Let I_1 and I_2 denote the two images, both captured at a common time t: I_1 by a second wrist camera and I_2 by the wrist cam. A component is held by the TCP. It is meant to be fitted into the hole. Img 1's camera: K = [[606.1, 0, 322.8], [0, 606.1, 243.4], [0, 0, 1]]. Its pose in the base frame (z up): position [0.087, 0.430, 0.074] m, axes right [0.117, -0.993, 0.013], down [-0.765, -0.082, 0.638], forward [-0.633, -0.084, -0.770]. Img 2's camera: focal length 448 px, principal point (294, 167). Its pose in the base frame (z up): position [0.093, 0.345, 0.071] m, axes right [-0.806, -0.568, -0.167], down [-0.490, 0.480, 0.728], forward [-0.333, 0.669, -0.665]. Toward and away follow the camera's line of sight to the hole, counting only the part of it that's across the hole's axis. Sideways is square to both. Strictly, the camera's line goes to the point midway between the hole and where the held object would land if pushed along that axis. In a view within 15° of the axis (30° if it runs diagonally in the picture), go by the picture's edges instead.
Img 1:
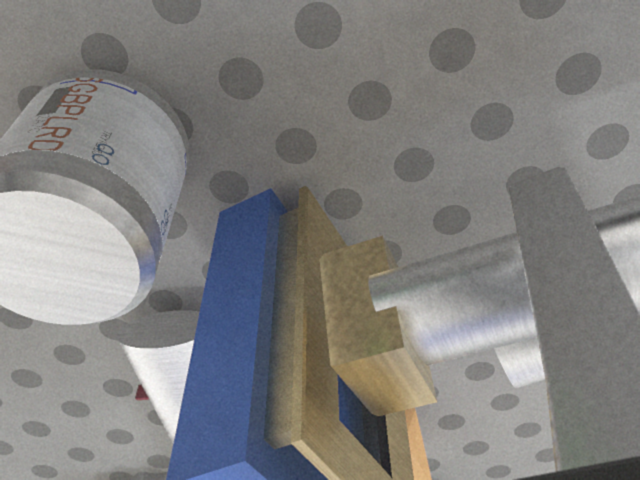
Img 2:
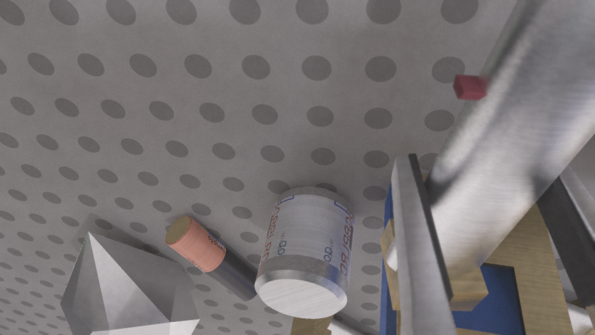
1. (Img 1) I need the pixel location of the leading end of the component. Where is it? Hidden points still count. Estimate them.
(345, 337)

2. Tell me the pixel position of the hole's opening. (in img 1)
(363, 400)

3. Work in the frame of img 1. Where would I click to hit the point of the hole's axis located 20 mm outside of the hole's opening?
(471, 364)

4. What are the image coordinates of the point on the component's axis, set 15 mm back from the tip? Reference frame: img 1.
(436, 312)

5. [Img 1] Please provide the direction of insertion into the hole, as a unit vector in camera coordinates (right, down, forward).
[-0.88, 0.37, 0.29]

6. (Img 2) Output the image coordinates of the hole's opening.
(479, 294)

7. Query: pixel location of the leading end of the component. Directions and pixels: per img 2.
(422, 275)

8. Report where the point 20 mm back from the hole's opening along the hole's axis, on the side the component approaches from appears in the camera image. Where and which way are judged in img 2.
(507, 253)

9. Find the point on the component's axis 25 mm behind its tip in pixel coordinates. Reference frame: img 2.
(459, 220)

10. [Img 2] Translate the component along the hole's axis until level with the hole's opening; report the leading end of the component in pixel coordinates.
(418, 283)

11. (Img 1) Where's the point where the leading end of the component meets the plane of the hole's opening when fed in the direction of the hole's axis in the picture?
(320, 346)

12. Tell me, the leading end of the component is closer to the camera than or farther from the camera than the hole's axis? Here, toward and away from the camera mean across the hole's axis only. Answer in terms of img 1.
Closer

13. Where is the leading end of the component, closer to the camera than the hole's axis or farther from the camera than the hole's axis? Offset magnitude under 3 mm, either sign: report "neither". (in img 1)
Closer

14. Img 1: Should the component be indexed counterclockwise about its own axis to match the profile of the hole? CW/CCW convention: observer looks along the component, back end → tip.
No

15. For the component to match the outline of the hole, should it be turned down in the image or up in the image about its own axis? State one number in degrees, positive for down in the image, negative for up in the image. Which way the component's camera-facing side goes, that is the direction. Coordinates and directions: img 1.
-12

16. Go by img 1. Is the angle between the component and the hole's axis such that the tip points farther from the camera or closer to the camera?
Closer

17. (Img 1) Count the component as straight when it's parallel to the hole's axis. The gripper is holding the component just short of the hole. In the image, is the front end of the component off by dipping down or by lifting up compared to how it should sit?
up

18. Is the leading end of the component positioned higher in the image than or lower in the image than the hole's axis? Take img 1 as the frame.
Higher

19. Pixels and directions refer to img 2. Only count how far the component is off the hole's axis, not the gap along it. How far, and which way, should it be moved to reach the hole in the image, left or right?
14.2 mm right
